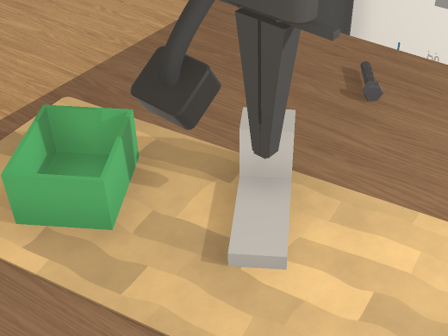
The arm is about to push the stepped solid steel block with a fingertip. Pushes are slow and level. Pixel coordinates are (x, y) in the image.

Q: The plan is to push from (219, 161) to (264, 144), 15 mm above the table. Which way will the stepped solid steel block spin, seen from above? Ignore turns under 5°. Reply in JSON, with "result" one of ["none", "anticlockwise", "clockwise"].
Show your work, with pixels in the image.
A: In the image, it goes mostly right.
The center of mass is at (265, 175). Projected to the push's height, it's at (265, 182).
The push's line passes above the center of mass.
Pushing right, above the center of mass, turns it clockwise.
Answer: {"result": "clockwise"}
